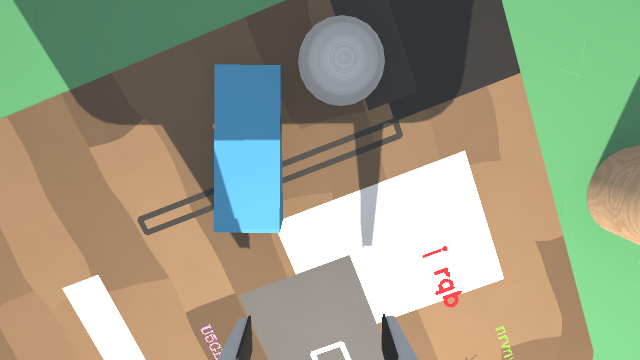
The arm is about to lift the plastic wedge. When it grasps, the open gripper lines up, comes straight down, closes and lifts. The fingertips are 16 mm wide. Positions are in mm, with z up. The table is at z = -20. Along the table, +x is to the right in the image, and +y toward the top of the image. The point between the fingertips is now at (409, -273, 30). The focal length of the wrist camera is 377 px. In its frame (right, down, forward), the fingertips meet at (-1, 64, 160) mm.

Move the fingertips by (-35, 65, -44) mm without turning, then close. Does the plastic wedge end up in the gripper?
Yes.

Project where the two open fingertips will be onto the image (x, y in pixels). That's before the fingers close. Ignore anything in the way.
(191, 163) and (301, 162)

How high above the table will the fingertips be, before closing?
5 mm

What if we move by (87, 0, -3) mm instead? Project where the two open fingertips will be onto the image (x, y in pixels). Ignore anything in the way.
(454, 327) and (580, 325)

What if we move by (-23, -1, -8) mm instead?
(203, 324) and (327, 322)

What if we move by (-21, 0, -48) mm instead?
(227, 279) and (327, 278)

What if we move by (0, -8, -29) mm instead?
(261, 312) and (371, 311)

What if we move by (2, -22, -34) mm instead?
(268, 330) and (373, 329)

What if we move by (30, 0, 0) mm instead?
(322, 332) and (451, 331)
